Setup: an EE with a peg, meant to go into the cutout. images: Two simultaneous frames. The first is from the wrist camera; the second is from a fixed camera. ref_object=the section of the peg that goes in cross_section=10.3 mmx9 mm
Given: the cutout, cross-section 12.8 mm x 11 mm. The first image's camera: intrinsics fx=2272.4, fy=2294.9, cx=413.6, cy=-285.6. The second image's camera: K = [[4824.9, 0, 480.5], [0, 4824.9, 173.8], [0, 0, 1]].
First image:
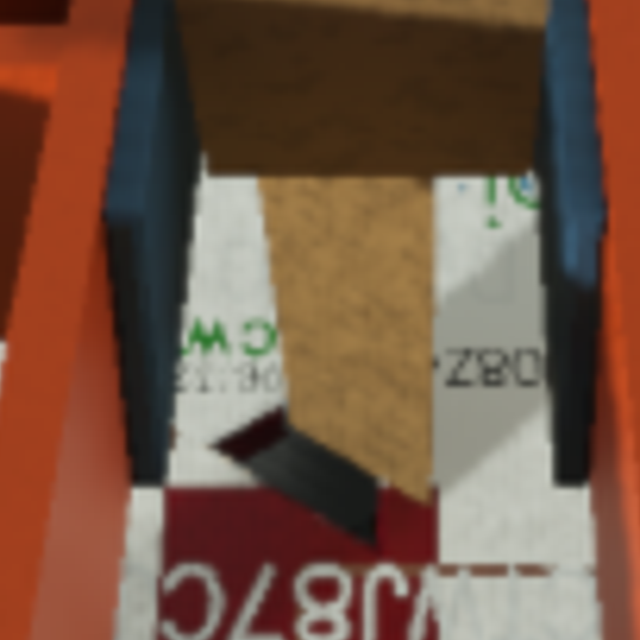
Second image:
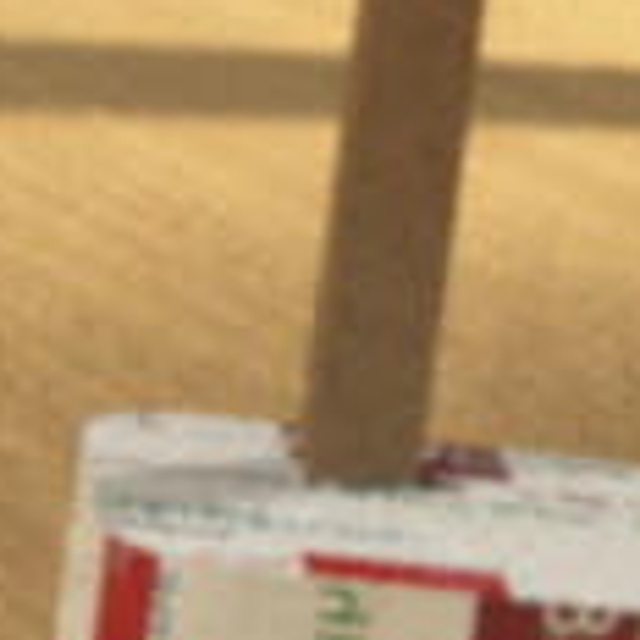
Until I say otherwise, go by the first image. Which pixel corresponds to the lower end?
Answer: (383, 425)
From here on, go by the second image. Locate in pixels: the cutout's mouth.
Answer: (391, 477)
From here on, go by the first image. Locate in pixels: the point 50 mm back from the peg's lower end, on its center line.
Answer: (371, 69)
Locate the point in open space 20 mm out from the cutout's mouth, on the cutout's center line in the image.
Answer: (309, 330)
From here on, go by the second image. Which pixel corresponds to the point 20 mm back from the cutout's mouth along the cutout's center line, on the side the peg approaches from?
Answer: (427, 216)
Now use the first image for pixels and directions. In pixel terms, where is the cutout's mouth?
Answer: (321, 443)
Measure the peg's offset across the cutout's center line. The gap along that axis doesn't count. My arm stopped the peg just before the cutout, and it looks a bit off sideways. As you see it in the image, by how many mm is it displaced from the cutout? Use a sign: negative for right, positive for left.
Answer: -4.1 mm
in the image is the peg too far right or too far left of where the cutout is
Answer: too far right
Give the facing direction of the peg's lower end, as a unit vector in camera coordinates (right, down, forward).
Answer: [0.00, 0.58, 0.82]
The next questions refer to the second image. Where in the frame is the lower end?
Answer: (340, 473)
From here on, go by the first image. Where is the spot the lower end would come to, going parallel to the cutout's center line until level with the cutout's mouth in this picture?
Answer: (383, 426)
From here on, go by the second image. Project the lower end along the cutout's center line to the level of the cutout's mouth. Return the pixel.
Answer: (340, 475)
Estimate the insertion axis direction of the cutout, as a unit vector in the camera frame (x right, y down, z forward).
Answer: [-0.14, 0.98, 0.15]
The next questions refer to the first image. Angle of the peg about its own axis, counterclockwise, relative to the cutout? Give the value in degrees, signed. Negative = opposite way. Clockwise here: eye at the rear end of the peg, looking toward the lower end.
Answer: 0
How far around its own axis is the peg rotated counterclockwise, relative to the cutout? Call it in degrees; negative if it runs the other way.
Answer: 0
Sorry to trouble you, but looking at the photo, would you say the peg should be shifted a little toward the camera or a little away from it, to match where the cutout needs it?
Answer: toward
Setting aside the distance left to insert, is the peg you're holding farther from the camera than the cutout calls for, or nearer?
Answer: Farther
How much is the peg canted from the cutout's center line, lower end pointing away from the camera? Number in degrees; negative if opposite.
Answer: 0
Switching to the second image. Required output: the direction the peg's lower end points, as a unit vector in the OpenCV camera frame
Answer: [-0.14, 0.98, 0.15]
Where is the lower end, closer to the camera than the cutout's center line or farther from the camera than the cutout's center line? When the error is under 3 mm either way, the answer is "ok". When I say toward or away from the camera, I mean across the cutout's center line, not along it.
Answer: ok
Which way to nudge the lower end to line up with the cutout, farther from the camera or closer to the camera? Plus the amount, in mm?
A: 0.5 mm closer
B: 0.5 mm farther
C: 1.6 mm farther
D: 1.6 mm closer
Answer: C
